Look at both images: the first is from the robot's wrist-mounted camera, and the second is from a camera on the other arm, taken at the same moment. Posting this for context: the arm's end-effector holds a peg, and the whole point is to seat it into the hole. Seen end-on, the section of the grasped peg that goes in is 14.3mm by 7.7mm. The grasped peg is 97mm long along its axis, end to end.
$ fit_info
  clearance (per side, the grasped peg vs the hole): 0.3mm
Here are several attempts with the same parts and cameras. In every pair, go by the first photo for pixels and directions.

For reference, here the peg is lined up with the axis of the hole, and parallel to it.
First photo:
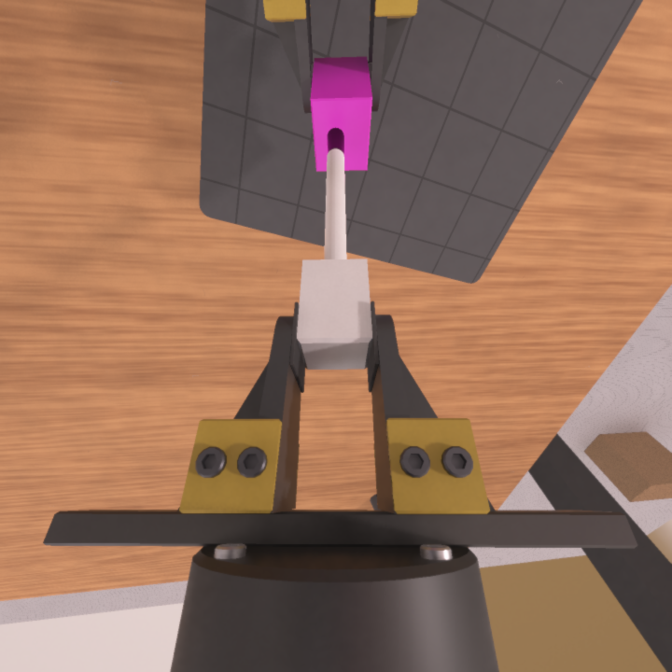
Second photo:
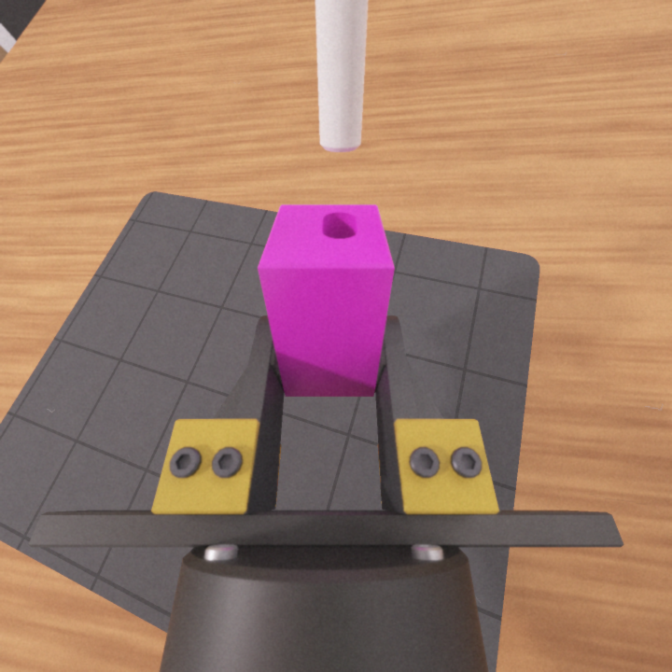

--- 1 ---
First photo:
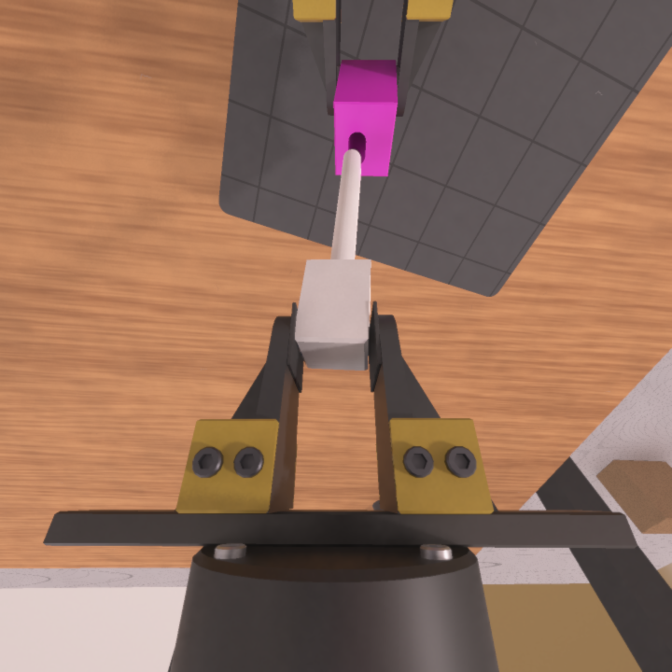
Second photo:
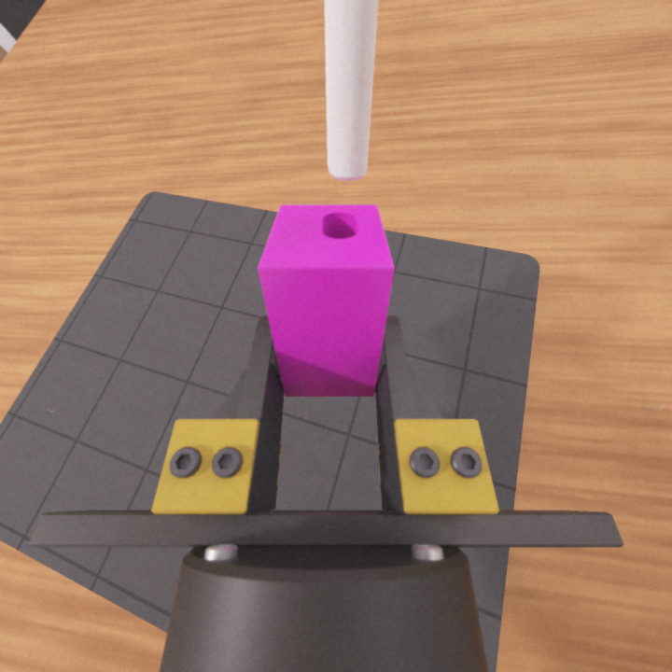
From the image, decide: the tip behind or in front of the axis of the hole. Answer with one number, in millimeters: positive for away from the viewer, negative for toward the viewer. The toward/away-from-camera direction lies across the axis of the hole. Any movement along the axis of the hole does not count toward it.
1
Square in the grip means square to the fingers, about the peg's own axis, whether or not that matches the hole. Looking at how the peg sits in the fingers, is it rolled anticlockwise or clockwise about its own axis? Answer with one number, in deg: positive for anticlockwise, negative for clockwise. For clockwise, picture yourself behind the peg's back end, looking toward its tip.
4
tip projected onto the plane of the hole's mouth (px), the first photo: (353, 151)

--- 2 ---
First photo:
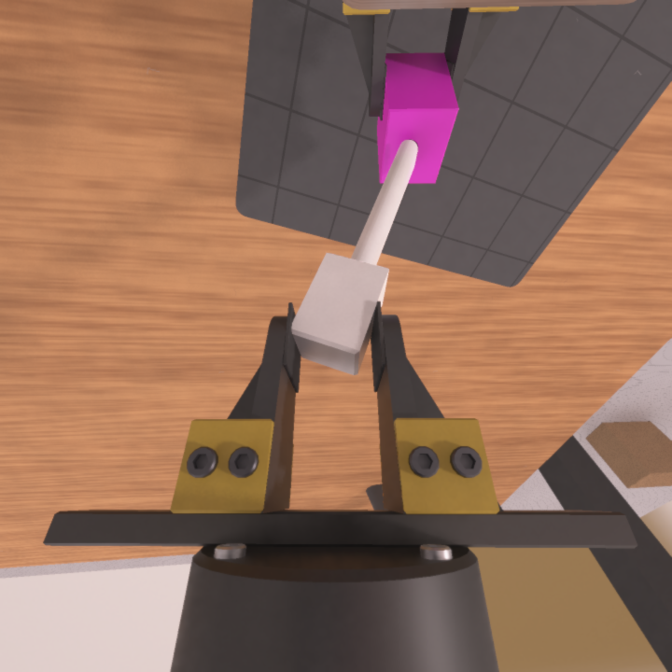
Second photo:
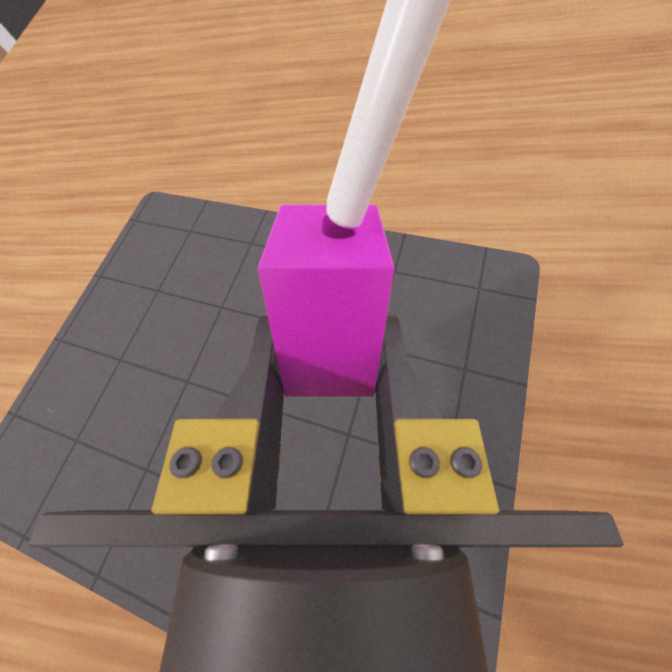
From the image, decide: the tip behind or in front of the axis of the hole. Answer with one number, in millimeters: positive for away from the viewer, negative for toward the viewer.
-3
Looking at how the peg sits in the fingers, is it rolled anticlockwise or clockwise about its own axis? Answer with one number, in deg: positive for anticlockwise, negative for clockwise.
1
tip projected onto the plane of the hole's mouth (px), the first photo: (406, 150)

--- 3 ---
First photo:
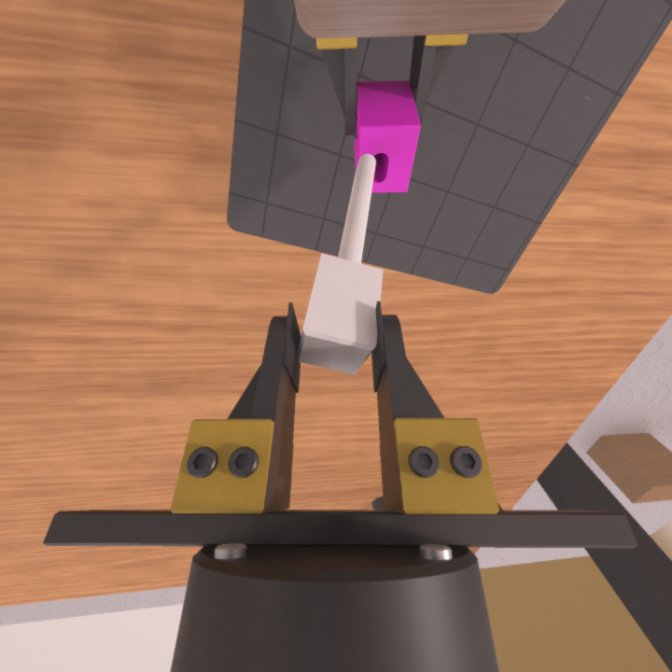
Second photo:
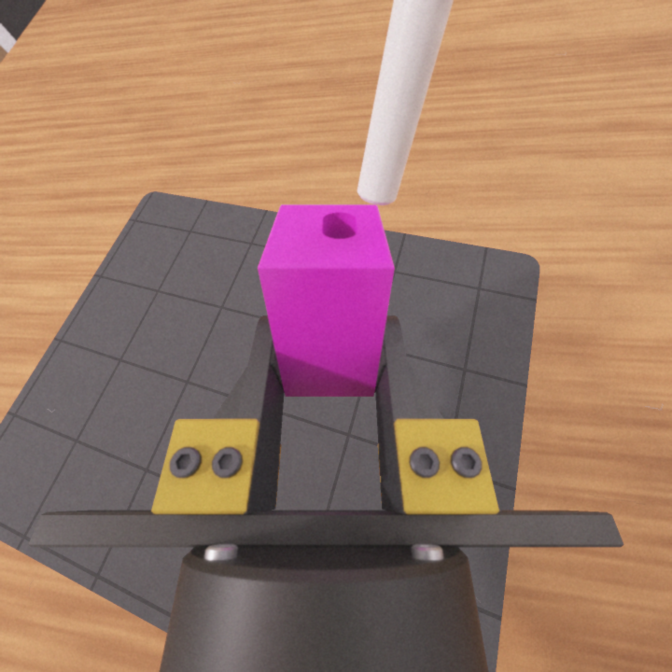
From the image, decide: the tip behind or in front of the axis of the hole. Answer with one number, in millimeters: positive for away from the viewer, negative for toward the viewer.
-7
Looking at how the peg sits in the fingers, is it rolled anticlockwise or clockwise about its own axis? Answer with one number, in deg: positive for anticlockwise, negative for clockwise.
-13
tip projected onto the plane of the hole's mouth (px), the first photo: (364, 158)

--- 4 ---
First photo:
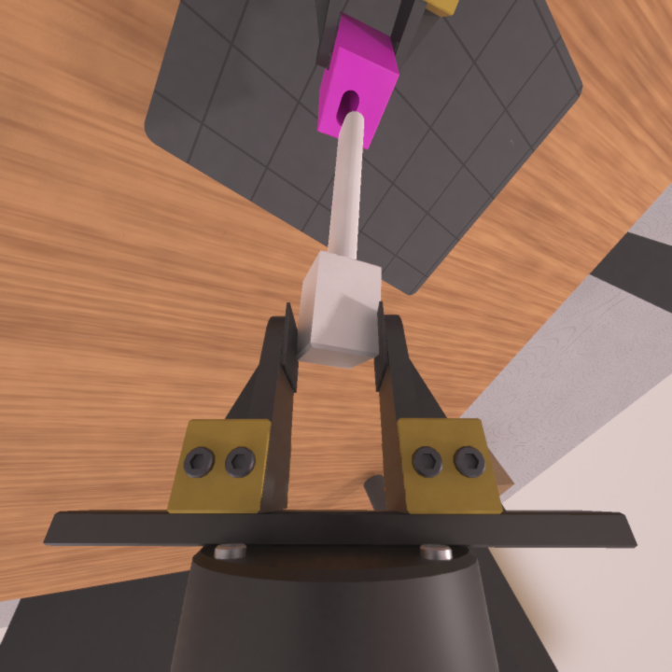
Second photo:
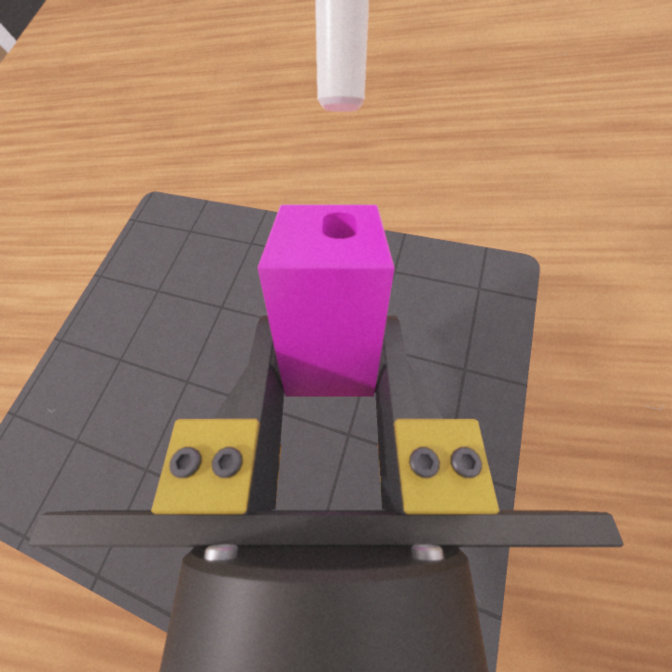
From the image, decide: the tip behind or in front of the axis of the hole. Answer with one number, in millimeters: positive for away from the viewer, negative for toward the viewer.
-3
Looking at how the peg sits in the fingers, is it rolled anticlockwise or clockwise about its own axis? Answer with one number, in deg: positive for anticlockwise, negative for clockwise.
-22
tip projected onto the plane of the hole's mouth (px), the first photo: (349, 101)

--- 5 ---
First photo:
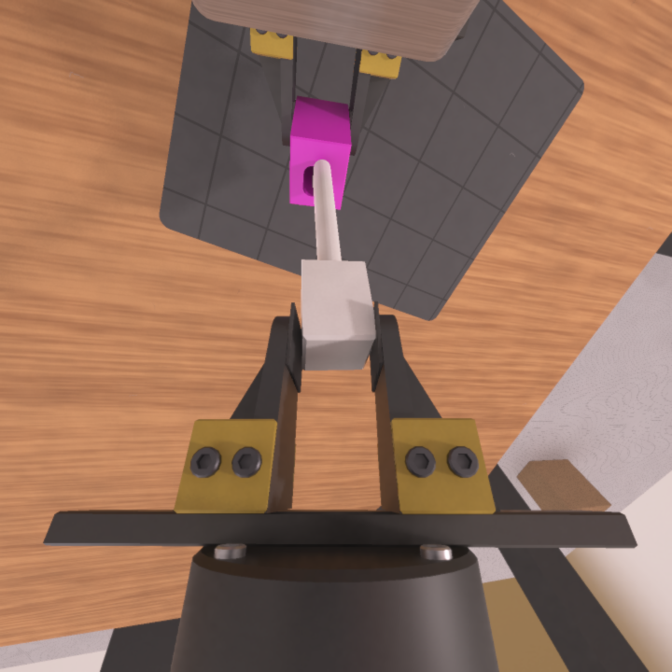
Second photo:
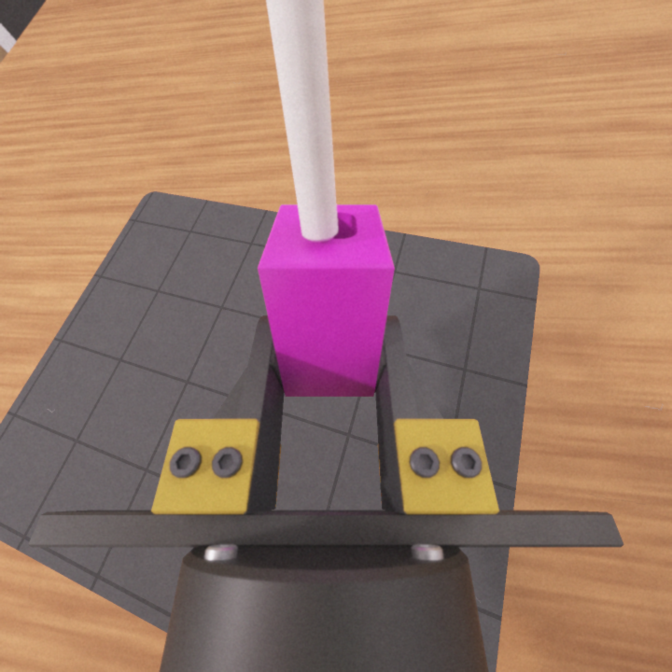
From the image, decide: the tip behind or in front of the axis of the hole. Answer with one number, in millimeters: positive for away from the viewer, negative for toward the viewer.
-5
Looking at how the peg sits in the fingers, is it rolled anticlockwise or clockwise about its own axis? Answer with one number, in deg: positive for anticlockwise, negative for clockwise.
-8
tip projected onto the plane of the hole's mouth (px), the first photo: (321, 173)
